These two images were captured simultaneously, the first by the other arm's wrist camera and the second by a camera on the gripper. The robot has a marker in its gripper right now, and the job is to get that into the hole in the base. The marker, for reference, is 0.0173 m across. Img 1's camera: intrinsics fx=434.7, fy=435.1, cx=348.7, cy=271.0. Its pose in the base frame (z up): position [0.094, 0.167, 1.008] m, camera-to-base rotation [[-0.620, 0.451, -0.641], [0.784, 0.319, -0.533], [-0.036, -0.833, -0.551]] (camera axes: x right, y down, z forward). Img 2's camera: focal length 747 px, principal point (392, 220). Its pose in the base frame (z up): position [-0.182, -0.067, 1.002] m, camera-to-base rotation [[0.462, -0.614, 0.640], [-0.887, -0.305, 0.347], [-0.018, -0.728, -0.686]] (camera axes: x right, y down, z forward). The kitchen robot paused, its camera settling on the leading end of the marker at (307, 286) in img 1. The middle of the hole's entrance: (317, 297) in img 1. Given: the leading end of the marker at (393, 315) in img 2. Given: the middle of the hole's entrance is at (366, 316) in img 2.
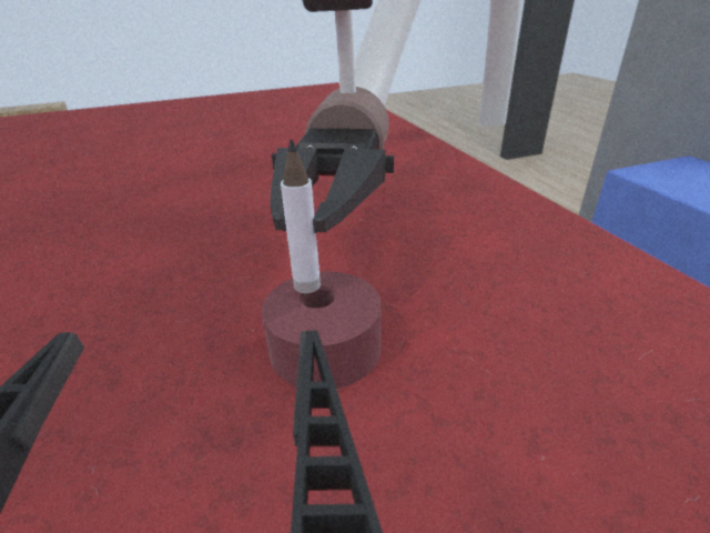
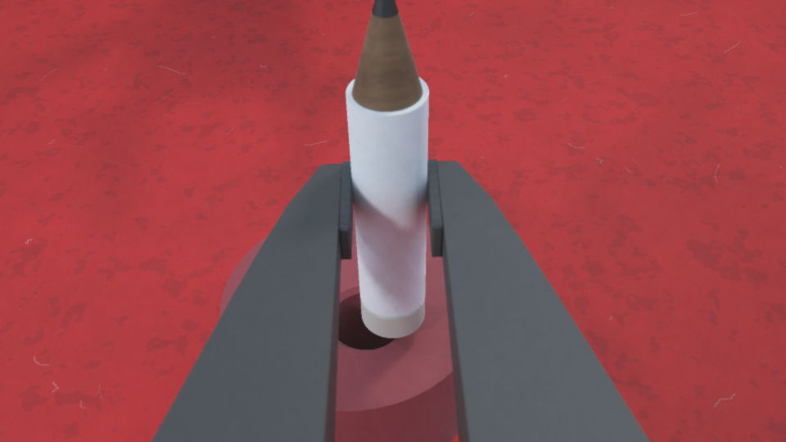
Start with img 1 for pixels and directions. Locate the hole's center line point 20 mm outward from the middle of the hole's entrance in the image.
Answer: (315, 271)
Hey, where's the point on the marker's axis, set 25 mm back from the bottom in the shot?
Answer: (303, 254)
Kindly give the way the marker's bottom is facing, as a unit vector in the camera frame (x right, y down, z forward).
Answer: [0.04, 0.83, 0.55]
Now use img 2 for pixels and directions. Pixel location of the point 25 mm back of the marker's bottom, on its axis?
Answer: (391, 251)
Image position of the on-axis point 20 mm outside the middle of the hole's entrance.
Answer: (363, 268)
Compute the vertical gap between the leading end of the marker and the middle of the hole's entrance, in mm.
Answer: 5.0
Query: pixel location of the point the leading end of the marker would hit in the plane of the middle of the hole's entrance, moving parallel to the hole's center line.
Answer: (393, 326)
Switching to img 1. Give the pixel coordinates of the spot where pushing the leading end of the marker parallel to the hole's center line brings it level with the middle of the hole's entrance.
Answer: (308, 292)
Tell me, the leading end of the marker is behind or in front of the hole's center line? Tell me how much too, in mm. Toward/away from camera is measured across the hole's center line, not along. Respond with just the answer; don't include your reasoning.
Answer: 5.8 mm behind
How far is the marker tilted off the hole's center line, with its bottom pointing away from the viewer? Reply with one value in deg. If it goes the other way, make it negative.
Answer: 0.0
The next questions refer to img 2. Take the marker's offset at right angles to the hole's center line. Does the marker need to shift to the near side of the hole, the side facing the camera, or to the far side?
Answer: far
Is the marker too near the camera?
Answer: Yes
